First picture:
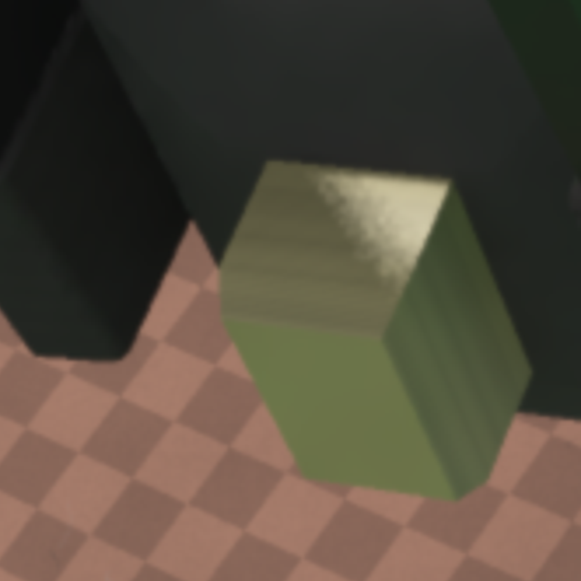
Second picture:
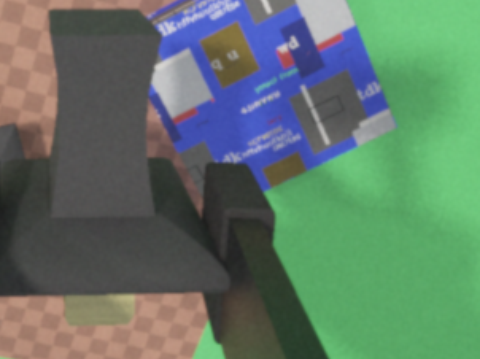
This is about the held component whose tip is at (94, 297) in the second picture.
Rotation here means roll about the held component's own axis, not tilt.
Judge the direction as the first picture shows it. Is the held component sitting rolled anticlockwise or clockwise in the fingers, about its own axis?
clockwise

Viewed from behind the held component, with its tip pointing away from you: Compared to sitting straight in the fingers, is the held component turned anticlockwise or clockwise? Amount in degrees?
anticlockwise, 5.6°
